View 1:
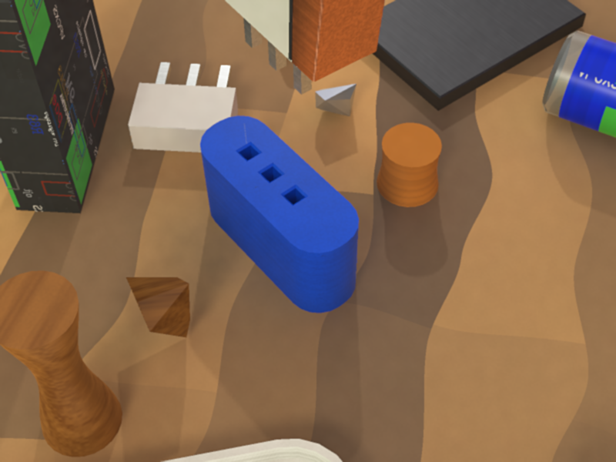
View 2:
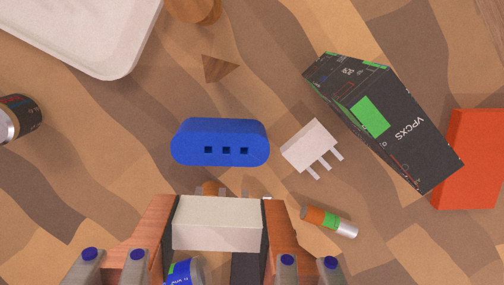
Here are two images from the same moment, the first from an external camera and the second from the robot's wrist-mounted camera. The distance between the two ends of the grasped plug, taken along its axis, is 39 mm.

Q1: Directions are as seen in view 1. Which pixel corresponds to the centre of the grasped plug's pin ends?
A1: (277, 64)
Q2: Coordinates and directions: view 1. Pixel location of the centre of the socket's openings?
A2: (271, 172)
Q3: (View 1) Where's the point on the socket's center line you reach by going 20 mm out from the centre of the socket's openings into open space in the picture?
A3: (268, 130)
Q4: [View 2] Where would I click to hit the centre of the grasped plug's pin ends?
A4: (222, 190)
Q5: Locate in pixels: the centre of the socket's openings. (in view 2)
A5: (226, 150)
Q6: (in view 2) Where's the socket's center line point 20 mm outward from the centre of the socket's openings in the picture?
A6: (224, 163)
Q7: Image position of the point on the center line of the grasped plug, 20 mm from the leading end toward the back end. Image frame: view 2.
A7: (219, 212)
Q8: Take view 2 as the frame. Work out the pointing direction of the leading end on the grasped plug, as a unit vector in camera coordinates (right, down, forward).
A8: [-0.04, -0.36, 0.93]
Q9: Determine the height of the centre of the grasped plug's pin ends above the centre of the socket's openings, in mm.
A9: 44 mm
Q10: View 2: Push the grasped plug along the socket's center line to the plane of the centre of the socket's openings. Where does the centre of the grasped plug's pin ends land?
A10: (225, 157)
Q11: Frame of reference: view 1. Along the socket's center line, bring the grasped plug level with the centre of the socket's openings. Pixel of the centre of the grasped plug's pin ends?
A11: (283, 165)
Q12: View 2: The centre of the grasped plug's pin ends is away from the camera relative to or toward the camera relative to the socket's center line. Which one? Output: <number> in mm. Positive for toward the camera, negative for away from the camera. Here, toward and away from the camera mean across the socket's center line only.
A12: -5
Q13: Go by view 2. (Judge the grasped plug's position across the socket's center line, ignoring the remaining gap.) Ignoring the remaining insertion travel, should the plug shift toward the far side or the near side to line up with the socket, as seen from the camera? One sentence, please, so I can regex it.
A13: It should shift toward the near side.
